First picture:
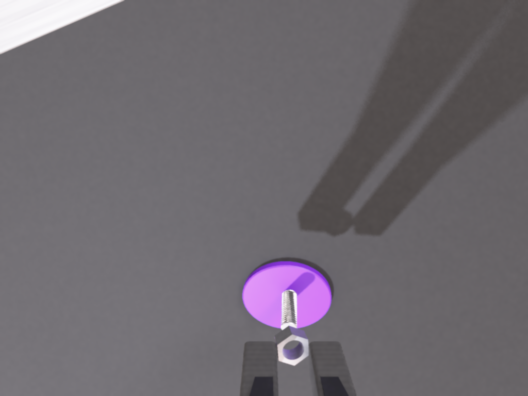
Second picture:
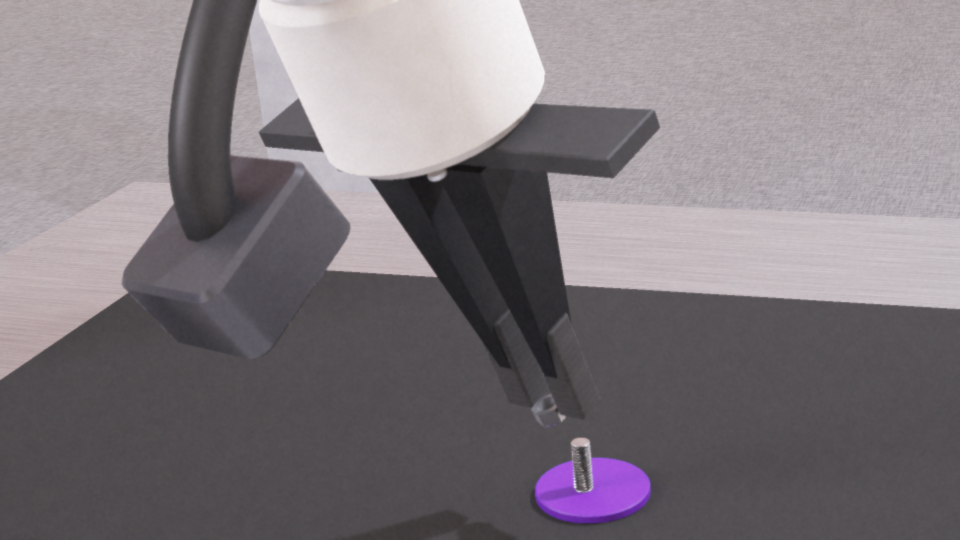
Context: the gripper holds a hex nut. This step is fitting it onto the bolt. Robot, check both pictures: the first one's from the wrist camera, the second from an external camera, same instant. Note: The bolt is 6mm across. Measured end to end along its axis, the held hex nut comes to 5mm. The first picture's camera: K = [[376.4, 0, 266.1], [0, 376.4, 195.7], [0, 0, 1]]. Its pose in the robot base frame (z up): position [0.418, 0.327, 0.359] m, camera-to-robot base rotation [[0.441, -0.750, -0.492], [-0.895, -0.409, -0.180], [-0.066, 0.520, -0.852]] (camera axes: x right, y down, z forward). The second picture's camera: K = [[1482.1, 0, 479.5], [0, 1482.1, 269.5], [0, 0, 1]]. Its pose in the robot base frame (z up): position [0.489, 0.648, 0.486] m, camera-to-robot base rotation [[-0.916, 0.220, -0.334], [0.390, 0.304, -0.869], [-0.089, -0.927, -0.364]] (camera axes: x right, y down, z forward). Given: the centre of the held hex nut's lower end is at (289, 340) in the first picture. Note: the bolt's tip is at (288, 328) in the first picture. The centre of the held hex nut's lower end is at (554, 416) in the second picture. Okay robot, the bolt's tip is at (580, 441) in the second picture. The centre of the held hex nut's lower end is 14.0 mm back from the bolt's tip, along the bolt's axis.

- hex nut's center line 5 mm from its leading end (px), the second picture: (547, 403)
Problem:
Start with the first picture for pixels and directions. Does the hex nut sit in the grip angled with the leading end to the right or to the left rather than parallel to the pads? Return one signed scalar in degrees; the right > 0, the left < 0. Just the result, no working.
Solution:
-9
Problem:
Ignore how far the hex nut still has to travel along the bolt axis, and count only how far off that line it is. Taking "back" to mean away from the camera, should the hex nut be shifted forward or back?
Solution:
back
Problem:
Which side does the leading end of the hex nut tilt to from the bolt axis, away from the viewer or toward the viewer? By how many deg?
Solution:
away, 17 deg
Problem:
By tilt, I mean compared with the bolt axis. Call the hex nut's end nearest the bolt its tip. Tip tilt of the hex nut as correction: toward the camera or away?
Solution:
As correction, the tip should be tilted 17° toward the camera.
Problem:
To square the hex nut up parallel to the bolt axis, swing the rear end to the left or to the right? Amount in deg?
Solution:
left, 13 deg
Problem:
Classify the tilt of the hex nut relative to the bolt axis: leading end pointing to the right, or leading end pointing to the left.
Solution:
left
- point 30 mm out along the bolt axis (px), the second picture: (574, 354)
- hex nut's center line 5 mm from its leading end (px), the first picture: (293, 350)
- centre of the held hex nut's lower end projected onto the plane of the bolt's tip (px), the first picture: (290, 306)
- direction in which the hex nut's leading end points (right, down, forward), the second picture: [0.44, 0.80, 0.39]
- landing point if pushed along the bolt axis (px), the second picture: (557, 457)
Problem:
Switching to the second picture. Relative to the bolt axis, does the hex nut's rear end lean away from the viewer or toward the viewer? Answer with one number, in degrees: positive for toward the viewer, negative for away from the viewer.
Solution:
5
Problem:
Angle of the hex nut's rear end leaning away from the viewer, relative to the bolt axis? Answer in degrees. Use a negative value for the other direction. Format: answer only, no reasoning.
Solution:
-5
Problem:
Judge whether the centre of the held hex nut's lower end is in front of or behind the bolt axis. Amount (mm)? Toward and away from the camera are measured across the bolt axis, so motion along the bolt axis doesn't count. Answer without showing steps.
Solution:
in front, 8.7 mm
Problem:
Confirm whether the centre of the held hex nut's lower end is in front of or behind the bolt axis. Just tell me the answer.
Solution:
in front
